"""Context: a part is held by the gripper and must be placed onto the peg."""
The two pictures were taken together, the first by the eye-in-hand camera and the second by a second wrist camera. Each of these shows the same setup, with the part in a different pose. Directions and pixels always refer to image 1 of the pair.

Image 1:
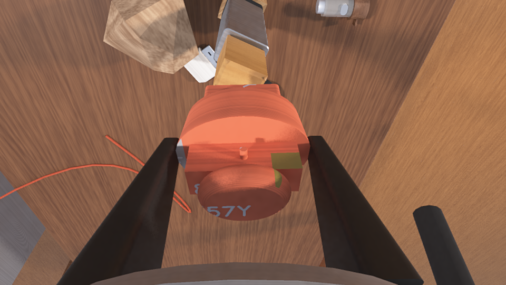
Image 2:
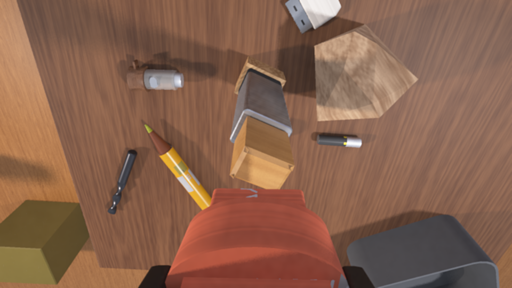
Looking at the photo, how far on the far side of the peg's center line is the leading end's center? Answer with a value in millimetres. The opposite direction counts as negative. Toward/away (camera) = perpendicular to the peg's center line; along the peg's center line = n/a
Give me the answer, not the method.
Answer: -1.4
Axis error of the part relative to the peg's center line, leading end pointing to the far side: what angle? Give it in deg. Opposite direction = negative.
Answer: -1
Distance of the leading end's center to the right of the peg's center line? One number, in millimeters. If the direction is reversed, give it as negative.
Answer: 1.7
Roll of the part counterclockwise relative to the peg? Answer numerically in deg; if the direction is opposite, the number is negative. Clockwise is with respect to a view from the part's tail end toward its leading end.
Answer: 25
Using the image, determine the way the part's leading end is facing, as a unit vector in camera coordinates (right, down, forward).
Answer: [-0.04, -0.67, 0.74]

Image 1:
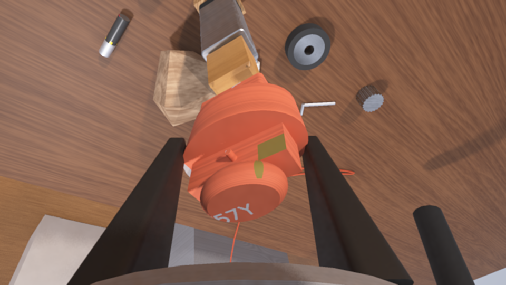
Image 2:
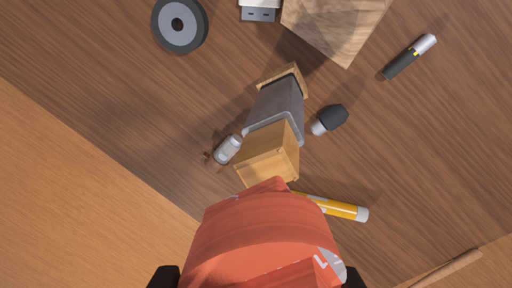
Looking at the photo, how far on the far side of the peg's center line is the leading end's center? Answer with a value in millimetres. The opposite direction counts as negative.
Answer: -2.7
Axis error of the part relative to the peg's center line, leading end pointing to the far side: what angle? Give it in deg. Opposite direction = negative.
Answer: 3
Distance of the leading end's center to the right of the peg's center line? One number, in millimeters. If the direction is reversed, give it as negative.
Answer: 0.8
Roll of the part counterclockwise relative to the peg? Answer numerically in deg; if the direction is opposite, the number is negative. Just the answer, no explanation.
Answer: 3
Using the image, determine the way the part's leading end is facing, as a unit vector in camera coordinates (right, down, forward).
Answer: [-0.02, -0.67, 0.75]

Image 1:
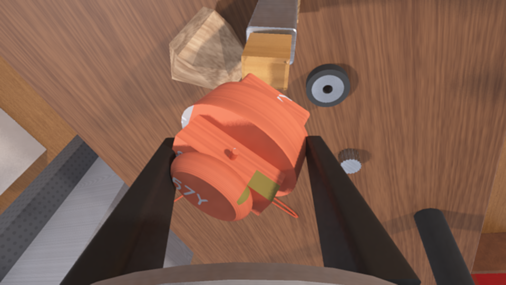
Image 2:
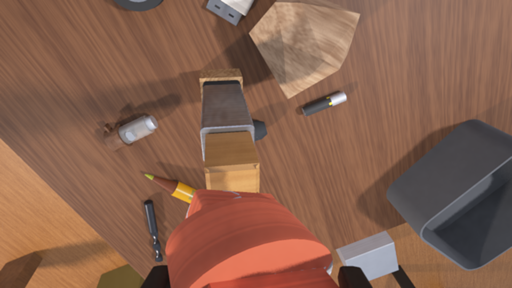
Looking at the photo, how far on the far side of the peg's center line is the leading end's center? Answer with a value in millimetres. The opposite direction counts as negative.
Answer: 3.5
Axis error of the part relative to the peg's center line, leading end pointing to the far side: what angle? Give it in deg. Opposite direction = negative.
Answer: -2
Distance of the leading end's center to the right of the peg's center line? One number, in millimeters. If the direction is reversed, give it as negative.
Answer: 5.0
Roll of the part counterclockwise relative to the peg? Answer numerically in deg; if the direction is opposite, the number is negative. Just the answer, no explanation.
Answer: -24
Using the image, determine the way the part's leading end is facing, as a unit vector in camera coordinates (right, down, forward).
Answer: [0.43, -0.60, 0.67]
